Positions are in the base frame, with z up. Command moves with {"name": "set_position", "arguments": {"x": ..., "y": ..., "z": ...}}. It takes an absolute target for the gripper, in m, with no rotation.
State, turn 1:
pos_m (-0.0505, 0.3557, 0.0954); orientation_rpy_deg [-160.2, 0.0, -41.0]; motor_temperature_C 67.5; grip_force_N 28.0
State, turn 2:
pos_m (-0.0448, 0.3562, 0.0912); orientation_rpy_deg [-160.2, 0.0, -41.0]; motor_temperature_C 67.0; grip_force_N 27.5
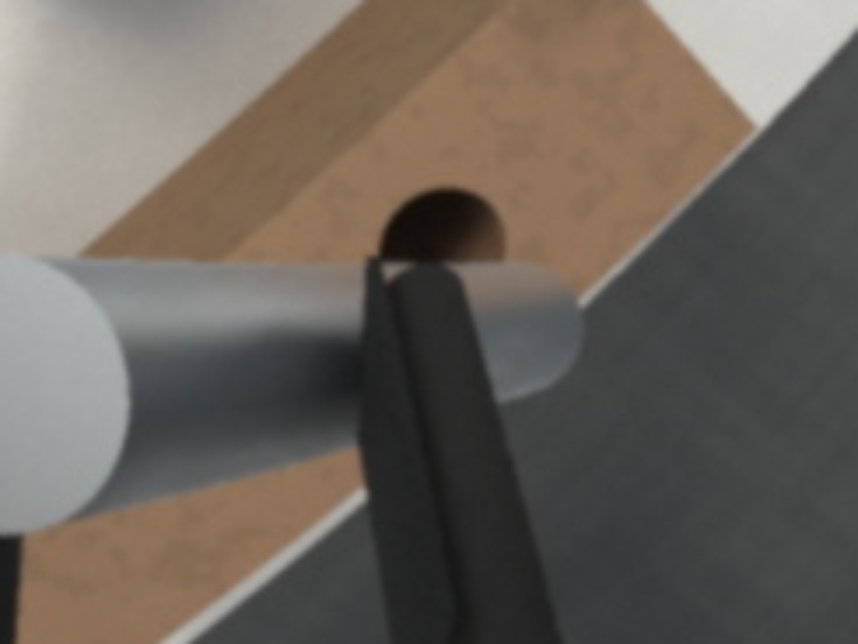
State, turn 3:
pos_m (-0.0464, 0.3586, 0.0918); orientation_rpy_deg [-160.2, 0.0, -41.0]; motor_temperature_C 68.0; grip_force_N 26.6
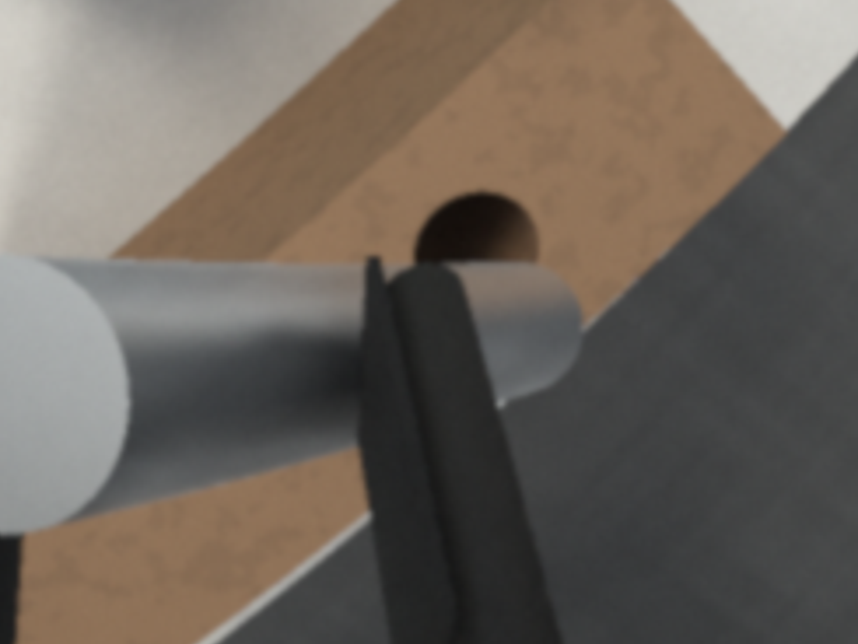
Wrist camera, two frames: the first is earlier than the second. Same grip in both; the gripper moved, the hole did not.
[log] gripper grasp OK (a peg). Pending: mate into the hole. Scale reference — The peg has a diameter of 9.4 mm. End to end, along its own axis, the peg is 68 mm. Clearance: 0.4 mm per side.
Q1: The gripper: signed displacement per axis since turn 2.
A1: (-0.0016, 0.0024, 0.0006)

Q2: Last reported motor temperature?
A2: 68.0 C
